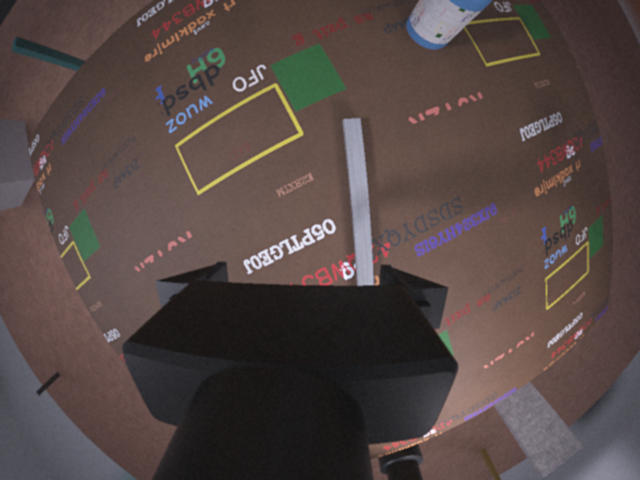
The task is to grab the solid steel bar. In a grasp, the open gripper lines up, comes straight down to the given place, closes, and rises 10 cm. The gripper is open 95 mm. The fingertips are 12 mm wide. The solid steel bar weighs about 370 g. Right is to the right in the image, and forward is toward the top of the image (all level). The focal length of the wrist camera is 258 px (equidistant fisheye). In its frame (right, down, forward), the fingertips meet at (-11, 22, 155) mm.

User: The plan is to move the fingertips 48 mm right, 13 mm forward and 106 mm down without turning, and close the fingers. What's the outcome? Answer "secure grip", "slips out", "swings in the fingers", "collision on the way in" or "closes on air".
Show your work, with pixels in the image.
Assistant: Open fingertips: (309, 223) and (402, 224)
Their height above the table: 7 mm
Way in: clear.
The fingers overlap it by 5 mm from their tips.
Width at the pads: 18 mm
Once gripped, the pads press on it about 5° from head-on.
Weight: about 370 g
Center of mass: (362, 236), 13 mm horizontally from the middle of where it's gripped
The pads can hold that.
Answer: secure grip
